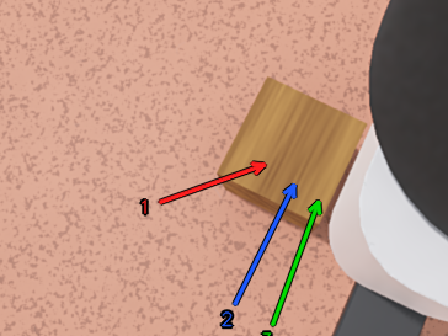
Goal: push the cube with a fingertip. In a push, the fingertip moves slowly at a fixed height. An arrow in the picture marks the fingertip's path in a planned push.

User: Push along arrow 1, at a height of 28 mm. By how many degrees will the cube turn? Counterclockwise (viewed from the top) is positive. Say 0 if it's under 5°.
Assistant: 0
